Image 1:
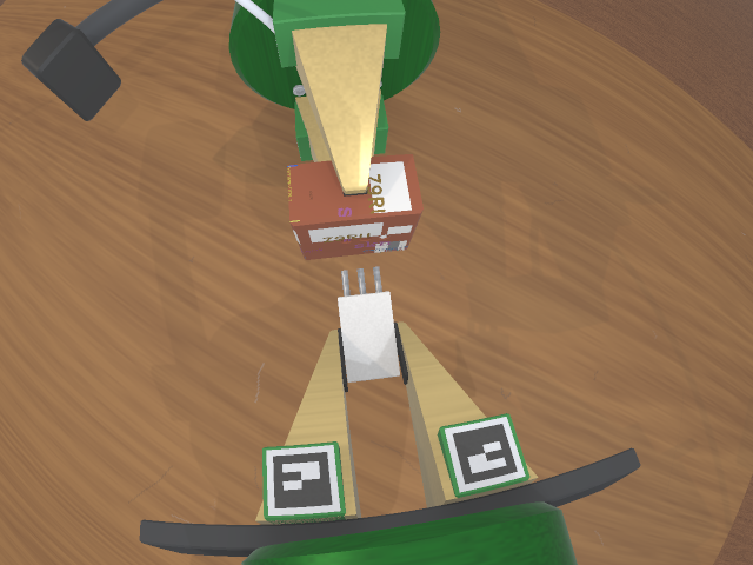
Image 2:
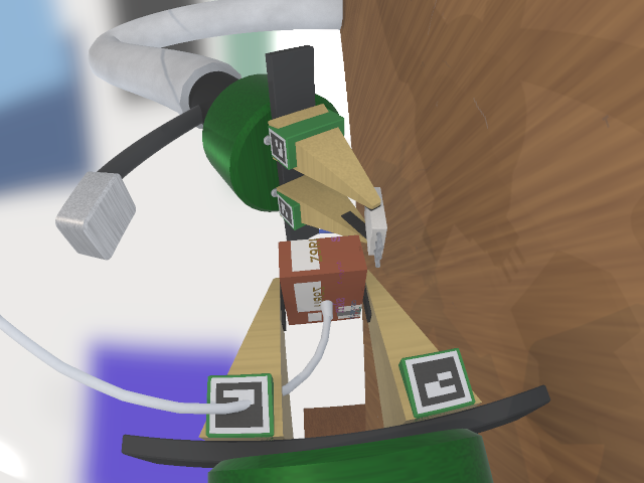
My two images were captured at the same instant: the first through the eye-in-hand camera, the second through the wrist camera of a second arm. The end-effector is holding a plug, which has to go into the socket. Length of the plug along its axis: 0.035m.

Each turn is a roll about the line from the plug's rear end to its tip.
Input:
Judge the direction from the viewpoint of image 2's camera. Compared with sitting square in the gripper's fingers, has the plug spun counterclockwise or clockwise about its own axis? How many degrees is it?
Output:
0°
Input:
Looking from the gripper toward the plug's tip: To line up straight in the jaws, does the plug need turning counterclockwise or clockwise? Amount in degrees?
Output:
0°
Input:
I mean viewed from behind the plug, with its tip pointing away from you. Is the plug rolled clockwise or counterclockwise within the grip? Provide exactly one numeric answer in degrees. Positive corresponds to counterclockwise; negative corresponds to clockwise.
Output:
0
